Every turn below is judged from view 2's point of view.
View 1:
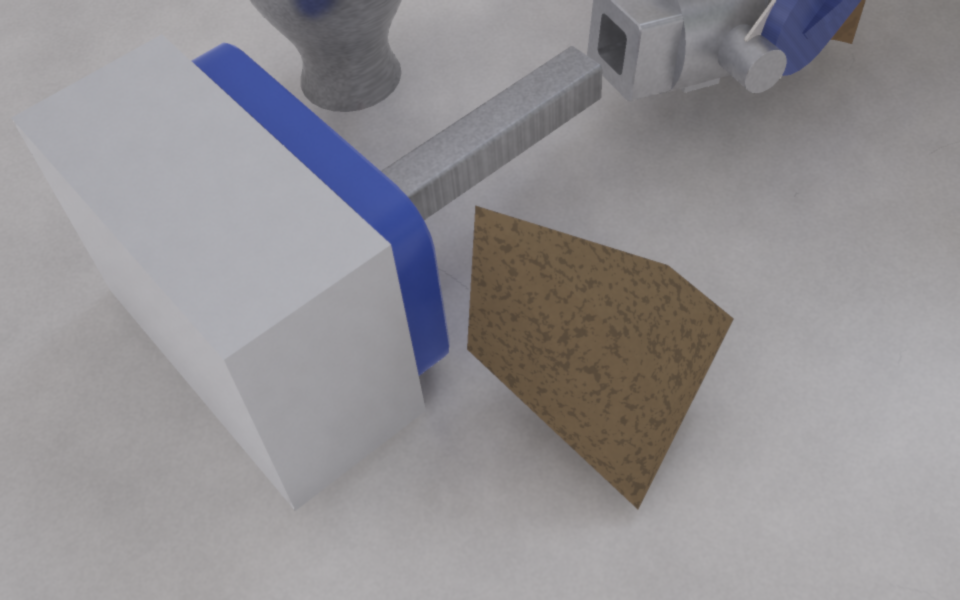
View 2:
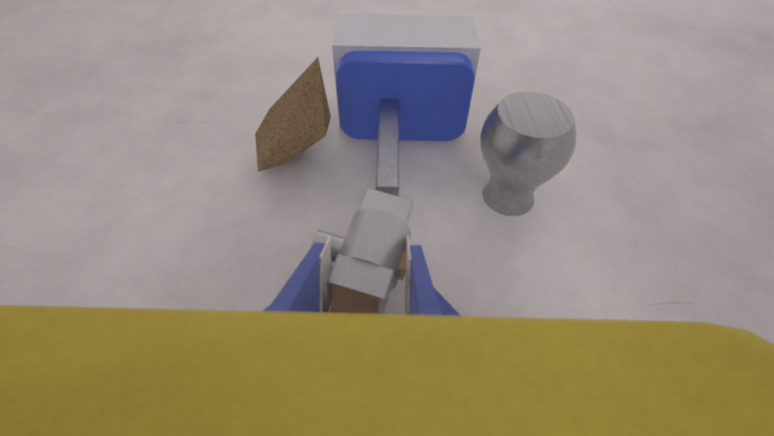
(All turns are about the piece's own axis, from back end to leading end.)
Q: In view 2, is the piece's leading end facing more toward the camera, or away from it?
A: Away
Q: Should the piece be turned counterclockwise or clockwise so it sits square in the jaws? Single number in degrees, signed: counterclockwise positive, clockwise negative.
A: 3
